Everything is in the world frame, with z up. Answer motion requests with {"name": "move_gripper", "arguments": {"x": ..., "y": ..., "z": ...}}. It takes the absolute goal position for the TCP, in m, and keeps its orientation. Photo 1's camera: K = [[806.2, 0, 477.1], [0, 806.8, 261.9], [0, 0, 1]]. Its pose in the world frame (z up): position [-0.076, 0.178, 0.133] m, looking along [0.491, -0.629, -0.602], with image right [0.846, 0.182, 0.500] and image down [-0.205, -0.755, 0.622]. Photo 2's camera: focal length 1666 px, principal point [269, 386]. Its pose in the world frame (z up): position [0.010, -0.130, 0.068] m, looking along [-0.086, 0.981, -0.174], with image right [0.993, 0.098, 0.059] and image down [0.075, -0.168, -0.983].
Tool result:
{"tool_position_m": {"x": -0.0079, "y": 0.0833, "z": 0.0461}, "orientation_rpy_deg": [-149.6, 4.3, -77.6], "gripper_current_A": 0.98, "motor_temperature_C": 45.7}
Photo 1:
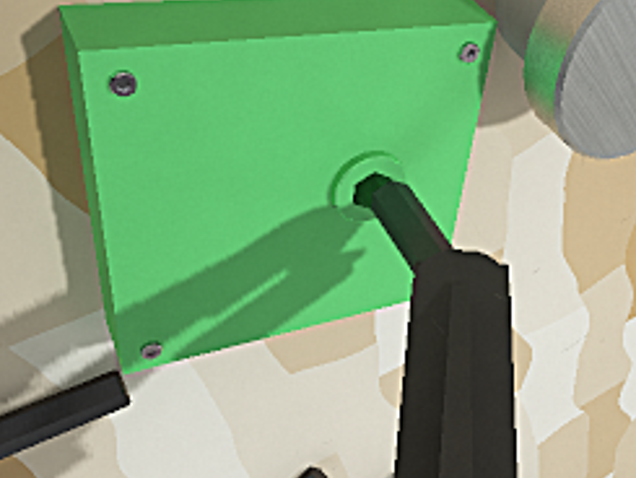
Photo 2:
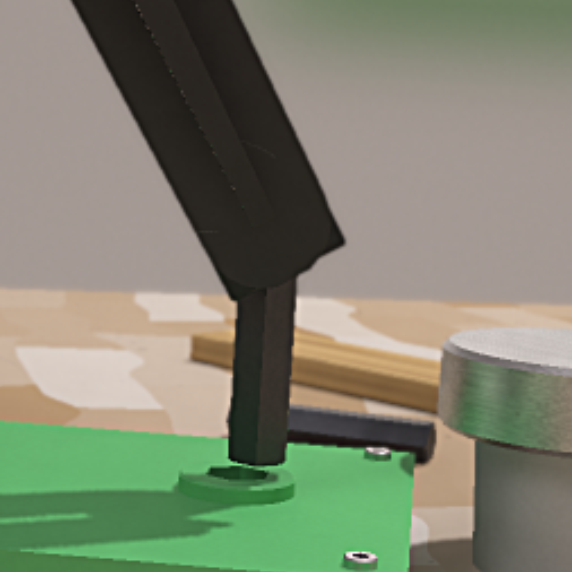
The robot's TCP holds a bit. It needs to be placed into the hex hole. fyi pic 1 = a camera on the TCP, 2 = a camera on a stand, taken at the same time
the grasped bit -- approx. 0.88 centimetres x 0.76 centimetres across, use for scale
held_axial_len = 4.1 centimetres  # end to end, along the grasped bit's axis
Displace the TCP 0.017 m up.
{"name": "move_gripper", "arguments": {"x": -0.0079, "y": 0.0833, "z": 0.0631}}
